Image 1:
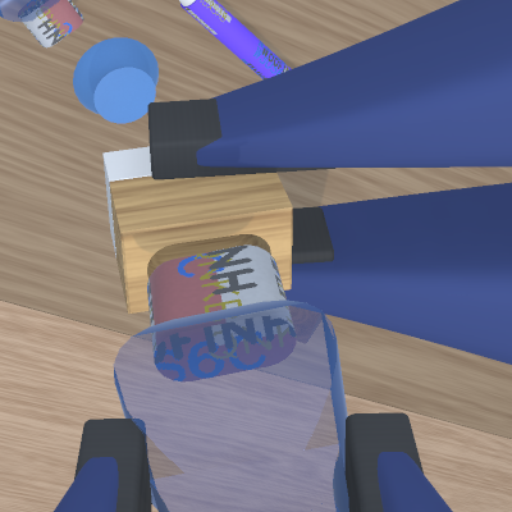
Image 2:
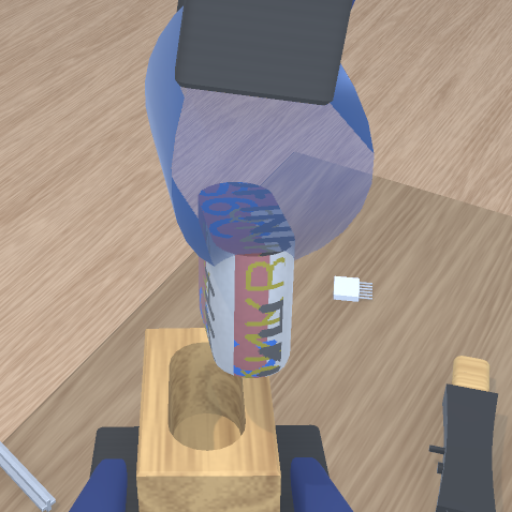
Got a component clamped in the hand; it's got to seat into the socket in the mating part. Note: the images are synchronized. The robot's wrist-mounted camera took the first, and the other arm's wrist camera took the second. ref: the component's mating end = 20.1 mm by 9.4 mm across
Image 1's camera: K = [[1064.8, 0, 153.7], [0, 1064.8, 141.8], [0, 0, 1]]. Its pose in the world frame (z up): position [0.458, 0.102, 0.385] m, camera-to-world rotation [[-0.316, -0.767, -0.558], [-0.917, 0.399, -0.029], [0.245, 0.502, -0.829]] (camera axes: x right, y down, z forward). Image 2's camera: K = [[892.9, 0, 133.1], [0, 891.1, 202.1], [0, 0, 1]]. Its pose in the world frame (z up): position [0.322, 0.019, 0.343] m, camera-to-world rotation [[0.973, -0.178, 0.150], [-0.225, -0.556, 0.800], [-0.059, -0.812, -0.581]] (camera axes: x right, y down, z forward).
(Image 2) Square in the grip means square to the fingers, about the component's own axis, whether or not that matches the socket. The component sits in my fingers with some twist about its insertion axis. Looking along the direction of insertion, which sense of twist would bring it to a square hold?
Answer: Clockwise

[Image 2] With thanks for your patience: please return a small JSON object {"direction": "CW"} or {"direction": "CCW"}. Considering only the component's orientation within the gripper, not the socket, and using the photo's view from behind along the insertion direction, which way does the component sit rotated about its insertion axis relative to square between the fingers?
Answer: {"direction": "CCW"}

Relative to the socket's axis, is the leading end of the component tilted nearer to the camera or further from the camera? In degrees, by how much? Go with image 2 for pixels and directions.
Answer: 5° nearer

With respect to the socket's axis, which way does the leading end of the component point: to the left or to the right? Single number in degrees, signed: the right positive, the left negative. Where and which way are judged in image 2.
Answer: -1

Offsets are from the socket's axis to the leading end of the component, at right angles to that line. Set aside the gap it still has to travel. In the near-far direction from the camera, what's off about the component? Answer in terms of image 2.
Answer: It's too far from the camera.

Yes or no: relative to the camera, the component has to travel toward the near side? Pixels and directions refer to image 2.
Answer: Yes

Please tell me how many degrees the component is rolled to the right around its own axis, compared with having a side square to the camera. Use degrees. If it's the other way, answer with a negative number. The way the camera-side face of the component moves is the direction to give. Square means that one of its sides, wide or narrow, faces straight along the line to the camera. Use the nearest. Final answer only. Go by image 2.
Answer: 12

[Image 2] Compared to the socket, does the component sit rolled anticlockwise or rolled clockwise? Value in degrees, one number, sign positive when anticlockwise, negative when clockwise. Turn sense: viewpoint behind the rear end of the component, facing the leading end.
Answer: 8

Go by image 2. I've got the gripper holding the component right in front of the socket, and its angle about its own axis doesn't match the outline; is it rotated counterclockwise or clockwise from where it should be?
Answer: It's rotated 8° counterclockwise from where it should be.
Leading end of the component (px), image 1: (211, 275)
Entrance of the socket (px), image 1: (209, 263)
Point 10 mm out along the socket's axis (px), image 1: (222, 303)
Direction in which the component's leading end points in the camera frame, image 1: [-0.07, -0.51, 0.85]
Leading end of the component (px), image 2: (241, 332)
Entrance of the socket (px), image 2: (205, 392)
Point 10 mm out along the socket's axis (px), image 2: (204, 332)
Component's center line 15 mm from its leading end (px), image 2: (243, 228)
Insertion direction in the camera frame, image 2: [0.06, 0.86, 0.51]
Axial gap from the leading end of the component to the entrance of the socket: 9 mm
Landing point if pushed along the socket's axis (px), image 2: (242, 384)
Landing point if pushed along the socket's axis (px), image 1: (200, 240)
